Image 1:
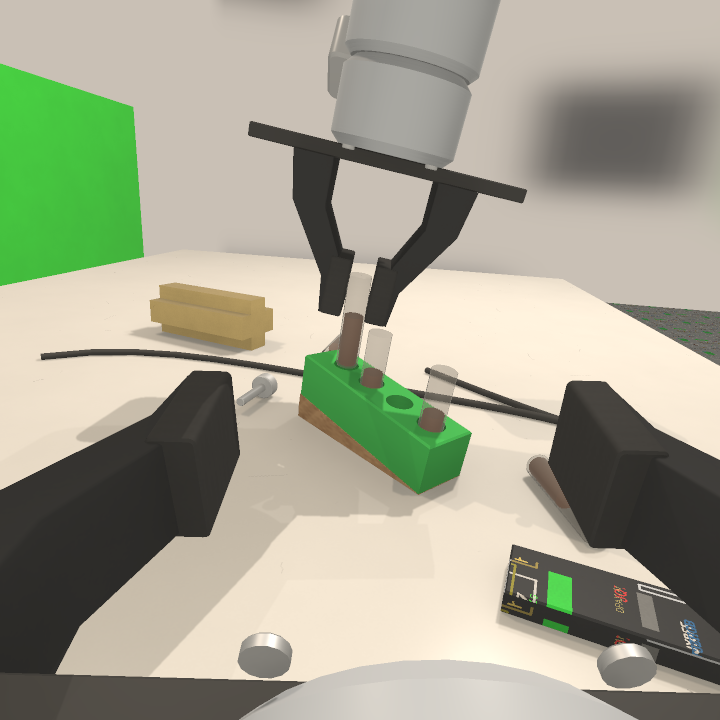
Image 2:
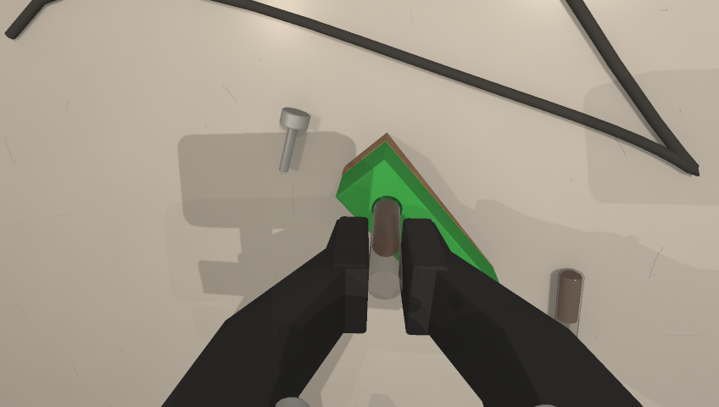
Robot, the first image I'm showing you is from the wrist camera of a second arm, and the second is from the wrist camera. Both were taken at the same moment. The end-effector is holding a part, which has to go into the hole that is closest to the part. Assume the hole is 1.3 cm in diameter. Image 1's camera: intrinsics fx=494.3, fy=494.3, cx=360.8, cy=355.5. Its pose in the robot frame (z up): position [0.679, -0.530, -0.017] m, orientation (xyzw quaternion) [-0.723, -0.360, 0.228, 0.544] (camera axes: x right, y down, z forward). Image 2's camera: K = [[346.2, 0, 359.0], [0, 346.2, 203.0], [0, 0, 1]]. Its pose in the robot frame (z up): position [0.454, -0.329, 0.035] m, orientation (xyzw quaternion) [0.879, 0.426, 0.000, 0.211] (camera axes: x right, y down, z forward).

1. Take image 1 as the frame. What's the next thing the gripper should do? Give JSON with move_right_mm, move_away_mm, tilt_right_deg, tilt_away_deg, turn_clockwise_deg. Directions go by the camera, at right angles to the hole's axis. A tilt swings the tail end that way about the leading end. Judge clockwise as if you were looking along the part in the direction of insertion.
{"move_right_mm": 0.0, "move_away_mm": -0.2, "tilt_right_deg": 0, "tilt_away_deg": 0, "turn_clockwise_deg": 0}
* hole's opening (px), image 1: (346, 364)
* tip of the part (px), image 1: (346, 364)
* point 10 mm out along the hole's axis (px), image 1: (349, 347)
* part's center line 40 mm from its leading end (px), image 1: (358, 290)
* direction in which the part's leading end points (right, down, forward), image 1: [-0.15, 0.90, 0.41]
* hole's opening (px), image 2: (386, 209)
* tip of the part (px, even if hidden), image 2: (386, 209)
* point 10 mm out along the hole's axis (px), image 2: (386, 221)
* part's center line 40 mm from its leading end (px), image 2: (384, 269)
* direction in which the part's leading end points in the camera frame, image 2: [0.09, -0.48, 0.87]
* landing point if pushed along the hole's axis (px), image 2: (386, 208)
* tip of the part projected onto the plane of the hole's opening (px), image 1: (346, 364)
